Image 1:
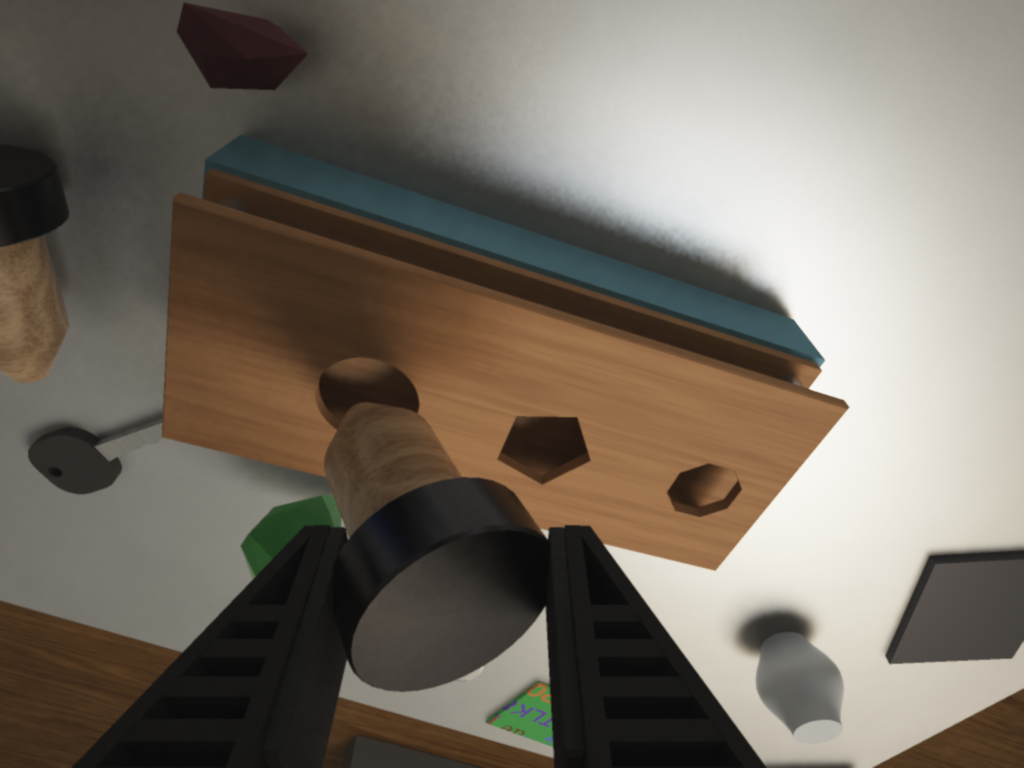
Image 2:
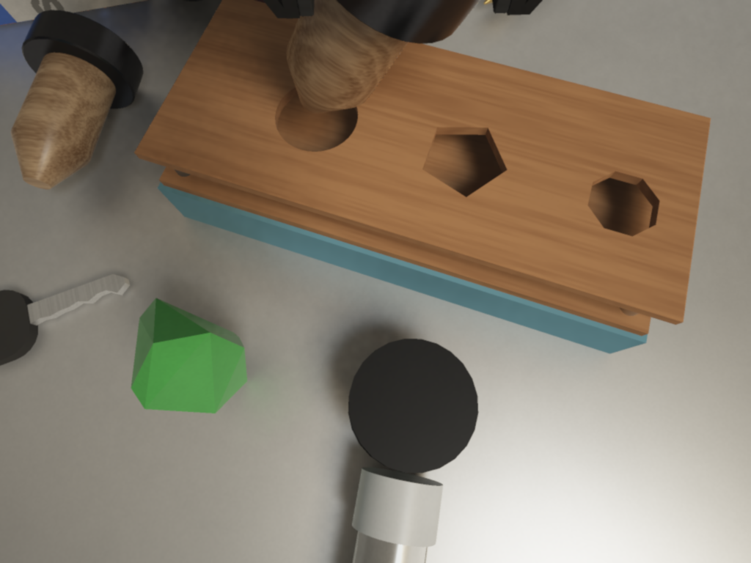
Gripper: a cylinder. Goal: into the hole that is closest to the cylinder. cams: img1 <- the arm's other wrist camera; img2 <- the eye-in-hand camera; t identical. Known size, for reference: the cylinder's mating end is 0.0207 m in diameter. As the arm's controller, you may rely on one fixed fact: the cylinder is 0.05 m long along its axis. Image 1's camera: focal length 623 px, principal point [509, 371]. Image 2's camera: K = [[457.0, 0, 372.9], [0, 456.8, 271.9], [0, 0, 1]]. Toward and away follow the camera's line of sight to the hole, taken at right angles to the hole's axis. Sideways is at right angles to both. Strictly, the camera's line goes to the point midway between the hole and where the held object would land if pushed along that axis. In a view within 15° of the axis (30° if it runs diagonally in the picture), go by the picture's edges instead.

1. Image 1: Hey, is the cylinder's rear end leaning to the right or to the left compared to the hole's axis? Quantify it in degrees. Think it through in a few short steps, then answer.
Tip at [362, 417]
30 mm back along its center line: [413, 519]
If it were straight, that would be at [325, 534]
The difference has a component of 79.7 px to the right
At about 6.27 px/mm, that's 79.7 / 6.27 = 12.7 mm
Its rear end leans asin(12.7 / 30) = 25° that way, so its tip points to the left
So: right, 25°
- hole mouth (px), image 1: [367, 401]
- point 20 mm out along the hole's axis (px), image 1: [346, 467]
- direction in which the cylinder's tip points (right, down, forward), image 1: [-0.45, -0.50, 0.74]
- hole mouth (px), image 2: [316, 115]
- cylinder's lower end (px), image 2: [313, 100]
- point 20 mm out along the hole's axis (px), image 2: [304, 56]
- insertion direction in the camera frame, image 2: [0.01, 0.31, 0.95]
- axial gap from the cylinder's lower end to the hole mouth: 5.5 mm
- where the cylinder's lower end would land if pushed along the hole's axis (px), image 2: [316, 115]
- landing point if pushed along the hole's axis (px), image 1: [367, 400]
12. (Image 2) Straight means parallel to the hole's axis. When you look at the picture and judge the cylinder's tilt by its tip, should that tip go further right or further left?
The tip should go further right.
